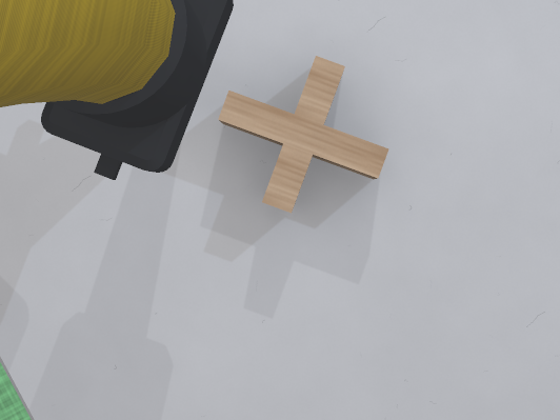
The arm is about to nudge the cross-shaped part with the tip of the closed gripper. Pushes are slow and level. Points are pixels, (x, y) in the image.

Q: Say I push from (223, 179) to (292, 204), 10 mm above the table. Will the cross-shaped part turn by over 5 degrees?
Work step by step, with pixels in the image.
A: In the image, it goes mostly right.
The center of mass is at (303, 136).
The push's line passes below the center of mass.
Pushing right, below the center of mass, turns it counterclockwise.
Answer: Yes
